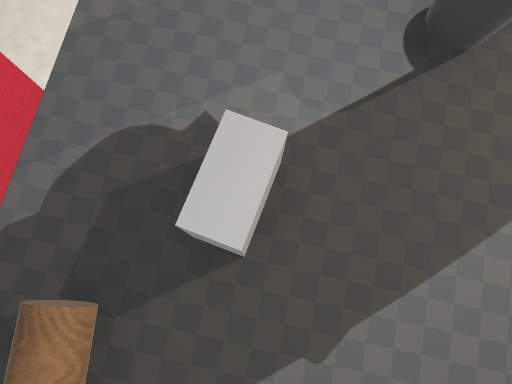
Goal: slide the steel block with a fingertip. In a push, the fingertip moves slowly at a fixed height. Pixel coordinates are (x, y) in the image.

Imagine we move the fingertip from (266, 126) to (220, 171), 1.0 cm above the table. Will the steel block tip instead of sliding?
No.
